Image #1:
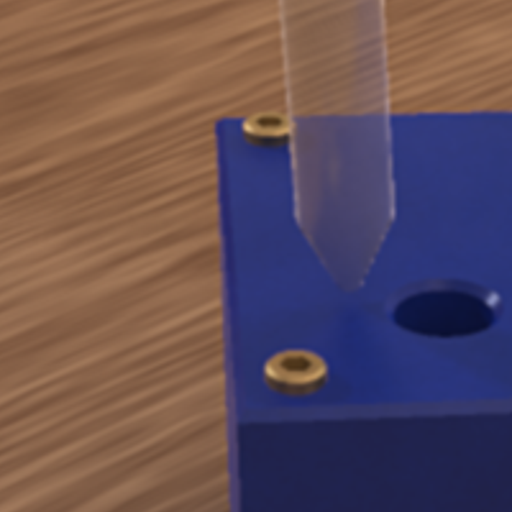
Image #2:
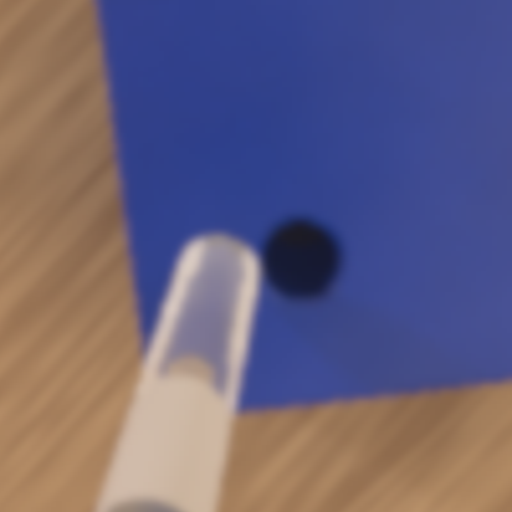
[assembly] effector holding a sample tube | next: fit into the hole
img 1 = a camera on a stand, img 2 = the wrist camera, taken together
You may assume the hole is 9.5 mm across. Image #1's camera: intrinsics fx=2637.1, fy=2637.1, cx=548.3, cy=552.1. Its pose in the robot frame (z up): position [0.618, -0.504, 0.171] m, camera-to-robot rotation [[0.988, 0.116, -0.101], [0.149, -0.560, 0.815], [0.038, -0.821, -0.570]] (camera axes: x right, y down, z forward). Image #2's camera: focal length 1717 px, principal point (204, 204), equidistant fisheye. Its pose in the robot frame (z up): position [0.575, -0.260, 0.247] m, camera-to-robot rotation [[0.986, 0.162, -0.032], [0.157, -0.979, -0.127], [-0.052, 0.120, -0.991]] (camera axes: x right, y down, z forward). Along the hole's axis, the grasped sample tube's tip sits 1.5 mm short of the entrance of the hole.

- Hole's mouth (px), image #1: (444, 307)
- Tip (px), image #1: (349, 284)
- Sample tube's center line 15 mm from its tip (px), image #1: (341, 151)
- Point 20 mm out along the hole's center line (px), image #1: (447, 111)
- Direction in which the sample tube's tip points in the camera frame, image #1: [0.00, 0.73, 0.69]
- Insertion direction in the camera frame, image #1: [-0.04, 0.82, 0.57]
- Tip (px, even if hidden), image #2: (223, 252)
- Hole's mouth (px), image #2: (300, 261)
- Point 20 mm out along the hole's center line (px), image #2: (301, 290)
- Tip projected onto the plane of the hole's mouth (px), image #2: (224, 251)
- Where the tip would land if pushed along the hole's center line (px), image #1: (349, 298)

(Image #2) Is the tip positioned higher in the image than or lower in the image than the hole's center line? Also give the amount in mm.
1.2 mm higher

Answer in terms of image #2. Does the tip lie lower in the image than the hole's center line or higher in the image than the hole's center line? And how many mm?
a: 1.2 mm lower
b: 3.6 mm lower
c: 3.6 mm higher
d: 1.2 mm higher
d

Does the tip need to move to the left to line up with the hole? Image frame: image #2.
No

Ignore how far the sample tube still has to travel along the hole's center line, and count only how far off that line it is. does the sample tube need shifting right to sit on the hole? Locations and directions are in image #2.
yes

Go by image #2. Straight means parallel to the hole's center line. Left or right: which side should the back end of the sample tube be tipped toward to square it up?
Right

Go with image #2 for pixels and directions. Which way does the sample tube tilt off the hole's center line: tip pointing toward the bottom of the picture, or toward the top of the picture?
Up

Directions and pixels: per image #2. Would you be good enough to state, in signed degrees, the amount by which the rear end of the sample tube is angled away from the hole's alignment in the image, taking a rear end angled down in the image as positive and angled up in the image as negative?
+9°
